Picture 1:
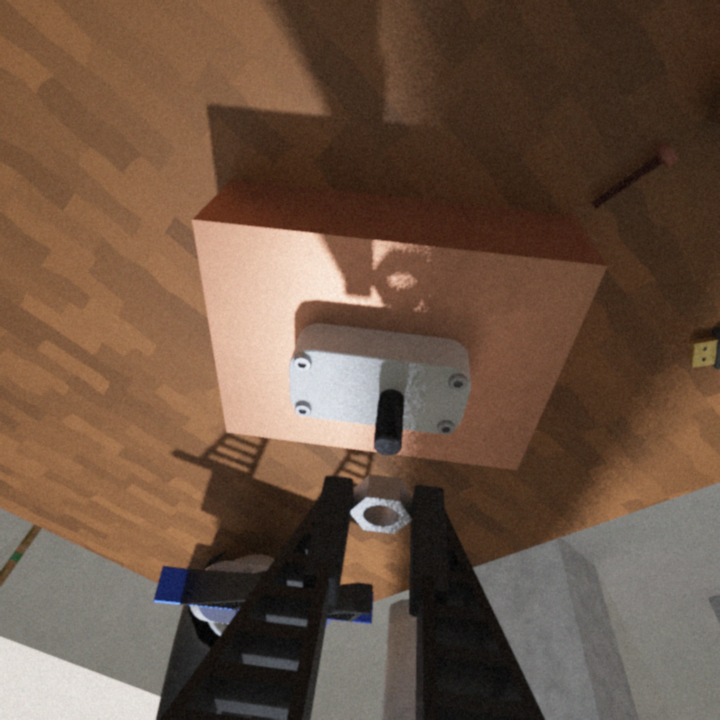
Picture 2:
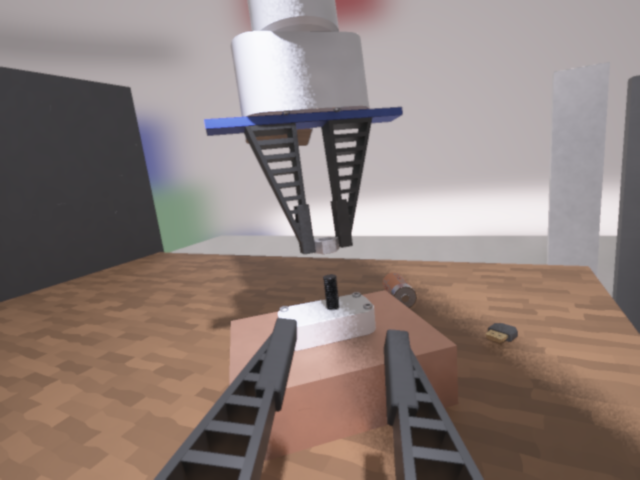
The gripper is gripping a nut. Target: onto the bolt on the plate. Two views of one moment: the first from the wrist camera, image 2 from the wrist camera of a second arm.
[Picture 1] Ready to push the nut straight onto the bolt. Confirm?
Yes. It's lined up and straight, so guide it straight on.
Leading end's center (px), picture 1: (382, 492)
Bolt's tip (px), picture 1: (387, 446)
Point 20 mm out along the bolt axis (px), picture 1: (383, 497)
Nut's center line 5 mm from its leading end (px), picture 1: (381, 506)
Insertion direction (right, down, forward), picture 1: [0.11, -0.62, 0.77]
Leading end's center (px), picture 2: (326, 251)
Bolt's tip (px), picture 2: (329, 276)
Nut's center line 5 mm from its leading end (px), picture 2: (326, 244)
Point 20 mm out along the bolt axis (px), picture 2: (326, 248)
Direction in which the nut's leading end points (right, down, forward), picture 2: [0.11, 0.98, 0.18]
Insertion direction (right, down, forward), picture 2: [0.10, 0.97, 0.20]
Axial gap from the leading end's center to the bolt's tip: 18.3 mm
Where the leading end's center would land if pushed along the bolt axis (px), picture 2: (329, 276)
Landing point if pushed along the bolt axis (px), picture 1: (386, 446)
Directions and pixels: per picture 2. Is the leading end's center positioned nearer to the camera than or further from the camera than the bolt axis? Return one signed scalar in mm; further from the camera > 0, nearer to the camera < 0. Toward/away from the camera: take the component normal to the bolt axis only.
0.1
